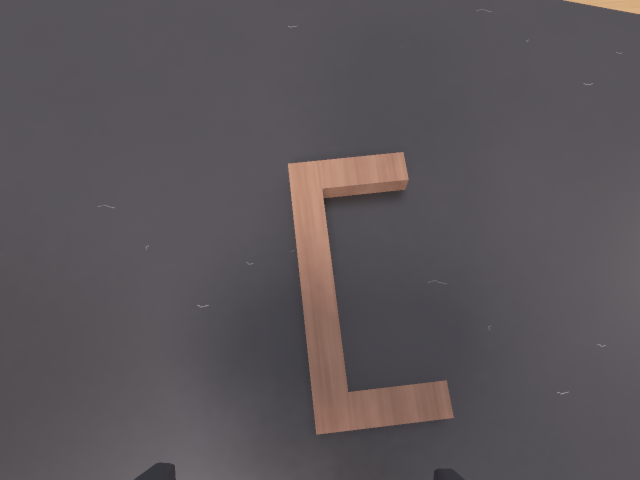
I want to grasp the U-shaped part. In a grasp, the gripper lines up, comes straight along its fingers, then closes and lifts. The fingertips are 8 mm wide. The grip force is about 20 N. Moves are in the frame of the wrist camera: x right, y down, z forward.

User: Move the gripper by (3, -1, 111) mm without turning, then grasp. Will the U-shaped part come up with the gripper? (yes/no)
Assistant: no

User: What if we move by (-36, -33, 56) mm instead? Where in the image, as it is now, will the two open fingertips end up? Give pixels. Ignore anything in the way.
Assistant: (115, 310) and (295, 313)

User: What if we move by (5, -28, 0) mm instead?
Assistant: (197, 360) and (455, 365)
